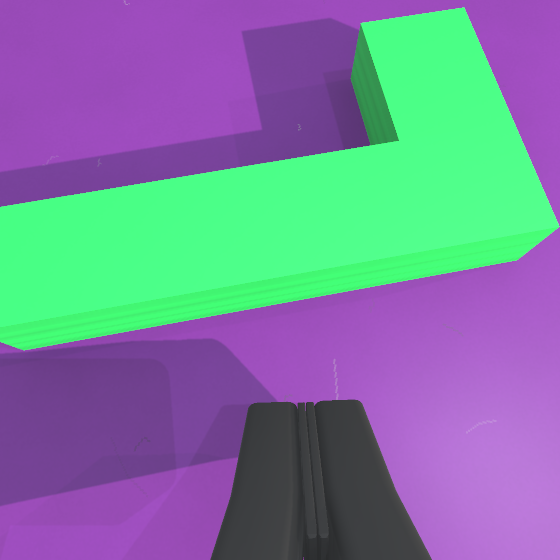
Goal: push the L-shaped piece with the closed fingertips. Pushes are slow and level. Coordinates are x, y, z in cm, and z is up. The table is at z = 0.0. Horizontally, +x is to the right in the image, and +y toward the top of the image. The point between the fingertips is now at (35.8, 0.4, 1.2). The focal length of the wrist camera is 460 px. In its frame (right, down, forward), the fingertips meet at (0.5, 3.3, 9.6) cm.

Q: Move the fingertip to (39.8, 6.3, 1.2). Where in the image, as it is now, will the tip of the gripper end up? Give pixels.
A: (460, 185)

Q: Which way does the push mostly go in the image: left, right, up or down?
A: up

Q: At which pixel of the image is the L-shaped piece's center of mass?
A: (305, 202)

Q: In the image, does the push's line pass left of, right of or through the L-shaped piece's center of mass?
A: Right of it

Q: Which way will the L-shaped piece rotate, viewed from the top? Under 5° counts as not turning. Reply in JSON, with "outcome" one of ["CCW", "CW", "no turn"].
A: {"outcome": "CCW"}

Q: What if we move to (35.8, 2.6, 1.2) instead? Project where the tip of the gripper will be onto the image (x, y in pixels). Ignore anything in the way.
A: (303, 330)

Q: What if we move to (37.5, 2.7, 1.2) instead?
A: (379, 327)

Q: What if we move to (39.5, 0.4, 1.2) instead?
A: (482, 436)

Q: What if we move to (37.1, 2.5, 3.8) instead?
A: (384, 303)

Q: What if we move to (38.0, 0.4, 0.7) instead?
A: (404, 436)
